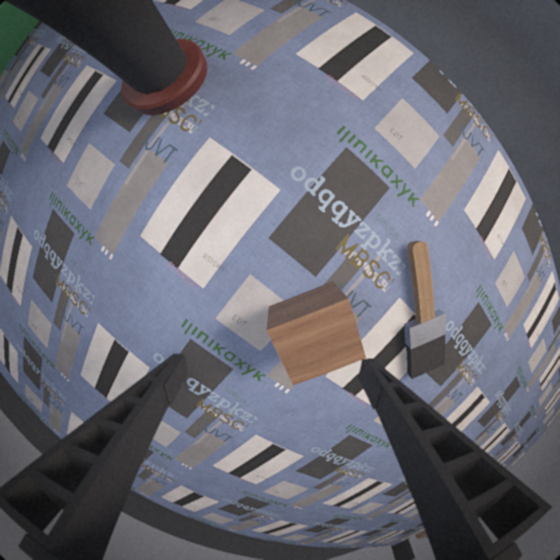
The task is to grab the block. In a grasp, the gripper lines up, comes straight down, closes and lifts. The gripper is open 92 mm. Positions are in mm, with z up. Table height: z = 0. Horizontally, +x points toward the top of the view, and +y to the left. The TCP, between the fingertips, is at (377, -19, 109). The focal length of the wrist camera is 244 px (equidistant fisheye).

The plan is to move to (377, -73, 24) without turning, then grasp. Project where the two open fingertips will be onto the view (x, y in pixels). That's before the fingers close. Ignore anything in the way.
(284, 309) and (386, 309)

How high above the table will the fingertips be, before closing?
24 mm

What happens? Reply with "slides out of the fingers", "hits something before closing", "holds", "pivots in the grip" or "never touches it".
hits something before closing
